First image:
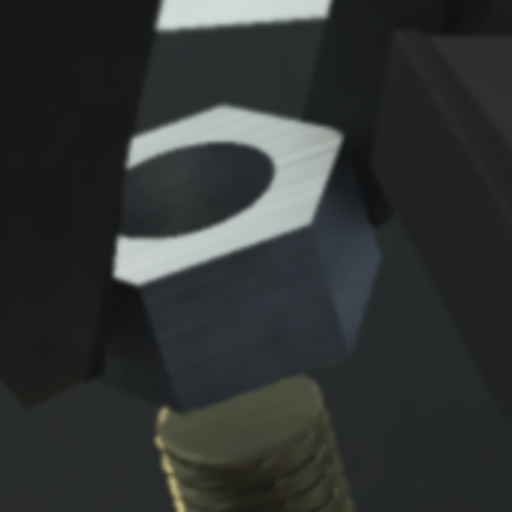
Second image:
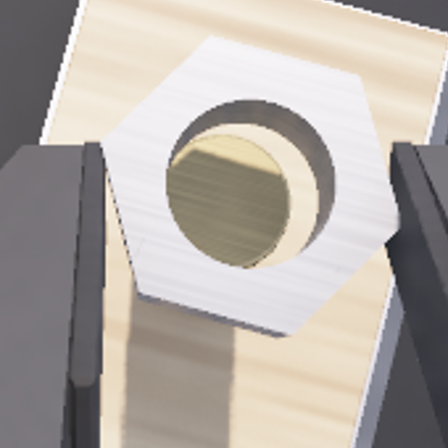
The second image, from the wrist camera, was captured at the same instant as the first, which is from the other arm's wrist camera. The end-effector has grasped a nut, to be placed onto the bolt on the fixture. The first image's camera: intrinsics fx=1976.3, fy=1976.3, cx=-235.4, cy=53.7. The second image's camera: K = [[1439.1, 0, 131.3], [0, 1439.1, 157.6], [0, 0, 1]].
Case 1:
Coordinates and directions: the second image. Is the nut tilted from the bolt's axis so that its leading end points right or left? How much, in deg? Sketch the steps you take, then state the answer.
Leading end at (240, 200)
10 mm back along its center line: (247, 187)
If it were straight, that would be at (251, 188)
The difference has a component of 3.9 px left
At about 10.24 px/mm, that's 3.9 / 10.24 = 0.4 mm
Its tail end leans asin(0.4 / 10) = 2° that way, so its leading end points right
Final answer: 2° right

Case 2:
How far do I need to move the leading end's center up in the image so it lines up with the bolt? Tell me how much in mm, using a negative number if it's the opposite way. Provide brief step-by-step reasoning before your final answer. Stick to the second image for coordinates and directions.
Leading end at (240, 200), bolt at (223, 201)
Gap along the axis ≈ 10.3 mm
Pushed straight on, it lands at (229, 211)
Its miss has a component of 9.7 px down in the image
Scale that way ≈ 8.93 px/mm
Offset = 9.7 / 8.93 = 1.1 mm
Final answer: +1.1

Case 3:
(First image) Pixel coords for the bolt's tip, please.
(237, 409)

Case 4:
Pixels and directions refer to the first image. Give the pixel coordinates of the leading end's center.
(224, 316)

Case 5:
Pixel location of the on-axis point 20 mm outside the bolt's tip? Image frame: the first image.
(185, 224)

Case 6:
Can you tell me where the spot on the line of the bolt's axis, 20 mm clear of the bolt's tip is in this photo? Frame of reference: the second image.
(243, 177)

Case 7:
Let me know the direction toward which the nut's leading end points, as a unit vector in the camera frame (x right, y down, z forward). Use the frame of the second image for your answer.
[0.00, 0.15, 0.99]

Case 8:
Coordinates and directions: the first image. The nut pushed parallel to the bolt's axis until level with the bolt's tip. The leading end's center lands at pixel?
(250, 410)

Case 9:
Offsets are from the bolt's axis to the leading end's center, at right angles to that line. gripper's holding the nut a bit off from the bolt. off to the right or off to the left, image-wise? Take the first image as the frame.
to the right
